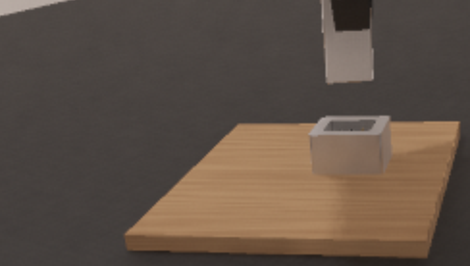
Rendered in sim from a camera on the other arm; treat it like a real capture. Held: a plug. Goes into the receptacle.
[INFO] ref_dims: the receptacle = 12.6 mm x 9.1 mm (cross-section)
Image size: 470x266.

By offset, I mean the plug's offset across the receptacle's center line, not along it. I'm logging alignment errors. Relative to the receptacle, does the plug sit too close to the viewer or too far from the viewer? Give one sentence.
It sits too far from the viewer.
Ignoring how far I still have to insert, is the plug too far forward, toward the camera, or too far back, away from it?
It's too far back.
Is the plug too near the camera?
No
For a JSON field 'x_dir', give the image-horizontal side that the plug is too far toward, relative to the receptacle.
right
